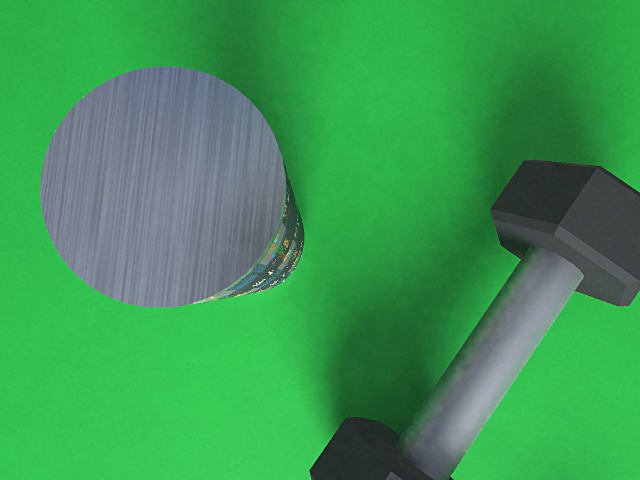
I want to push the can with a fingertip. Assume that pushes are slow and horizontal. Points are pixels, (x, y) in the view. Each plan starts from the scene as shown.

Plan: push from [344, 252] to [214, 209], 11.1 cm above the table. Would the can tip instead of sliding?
Yes.

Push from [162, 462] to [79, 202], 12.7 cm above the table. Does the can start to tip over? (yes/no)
yes
